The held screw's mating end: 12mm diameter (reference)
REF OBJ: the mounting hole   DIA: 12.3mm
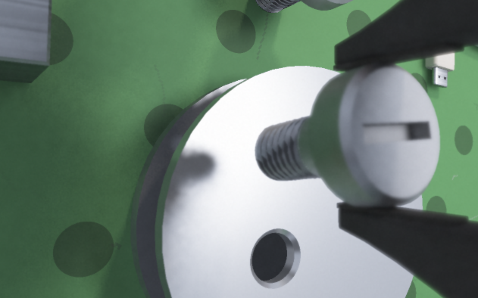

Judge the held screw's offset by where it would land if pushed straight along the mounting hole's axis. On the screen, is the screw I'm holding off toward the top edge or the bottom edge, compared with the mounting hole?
top
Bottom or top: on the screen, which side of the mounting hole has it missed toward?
top
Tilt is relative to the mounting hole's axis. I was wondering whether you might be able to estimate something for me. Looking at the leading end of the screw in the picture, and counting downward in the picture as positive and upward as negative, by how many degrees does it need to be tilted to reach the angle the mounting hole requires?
-4°
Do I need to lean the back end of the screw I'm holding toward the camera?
Yes.
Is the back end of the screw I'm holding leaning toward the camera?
No.
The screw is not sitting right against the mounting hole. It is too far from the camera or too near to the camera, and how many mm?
Too near to the camera, by 16 mm.
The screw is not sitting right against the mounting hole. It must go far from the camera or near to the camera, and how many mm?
Far from the camera, by 16 mm.
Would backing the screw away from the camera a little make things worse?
No
